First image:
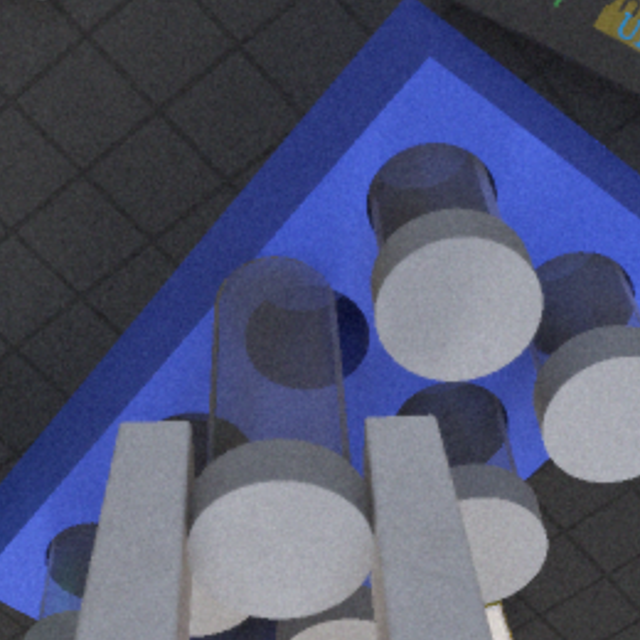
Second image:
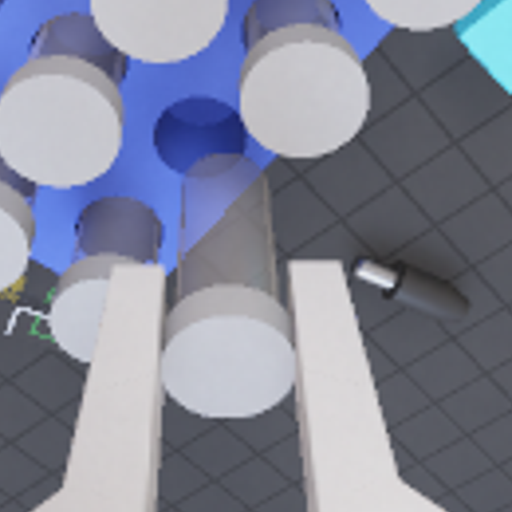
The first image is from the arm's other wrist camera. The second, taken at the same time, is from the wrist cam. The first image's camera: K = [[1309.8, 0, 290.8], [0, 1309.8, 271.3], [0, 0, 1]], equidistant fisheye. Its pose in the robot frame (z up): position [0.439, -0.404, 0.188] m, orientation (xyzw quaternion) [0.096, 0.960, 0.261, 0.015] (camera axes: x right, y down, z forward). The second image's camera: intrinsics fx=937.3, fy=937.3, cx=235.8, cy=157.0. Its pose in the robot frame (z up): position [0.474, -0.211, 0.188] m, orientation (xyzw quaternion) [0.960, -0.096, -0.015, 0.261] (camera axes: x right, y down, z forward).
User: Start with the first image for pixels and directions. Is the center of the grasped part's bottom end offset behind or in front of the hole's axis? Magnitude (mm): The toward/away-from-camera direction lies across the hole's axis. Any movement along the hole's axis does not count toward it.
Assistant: in front, 9 mm
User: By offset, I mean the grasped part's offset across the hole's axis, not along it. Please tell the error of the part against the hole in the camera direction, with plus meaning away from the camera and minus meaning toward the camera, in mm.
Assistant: -9 mm
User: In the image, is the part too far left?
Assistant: Yes
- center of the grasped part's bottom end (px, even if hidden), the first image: (275, 305)
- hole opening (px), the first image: (307, 338)
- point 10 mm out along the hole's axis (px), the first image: (309, 377)
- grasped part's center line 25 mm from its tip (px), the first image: (277, 411)
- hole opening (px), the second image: (200, 138)
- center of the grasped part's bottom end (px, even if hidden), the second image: (224, 187)
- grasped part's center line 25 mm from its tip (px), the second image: (226, 264)
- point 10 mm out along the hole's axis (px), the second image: (199, 164)
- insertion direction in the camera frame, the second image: [-0.02, -0.50, 0.86]
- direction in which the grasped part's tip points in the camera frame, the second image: [-0.02, -0.50, 0.86]
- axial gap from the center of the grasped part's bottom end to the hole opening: 5 mm
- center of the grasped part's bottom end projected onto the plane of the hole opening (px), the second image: (224, 175)
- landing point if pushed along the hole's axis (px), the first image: (274, 288)
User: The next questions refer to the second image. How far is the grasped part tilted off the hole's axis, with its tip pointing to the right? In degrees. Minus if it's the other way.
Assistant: 0.0
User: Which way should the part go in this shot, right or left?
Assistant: It should go left.
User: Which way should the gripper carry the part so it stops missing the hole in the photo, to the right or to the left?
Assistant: It should carry it to the left.
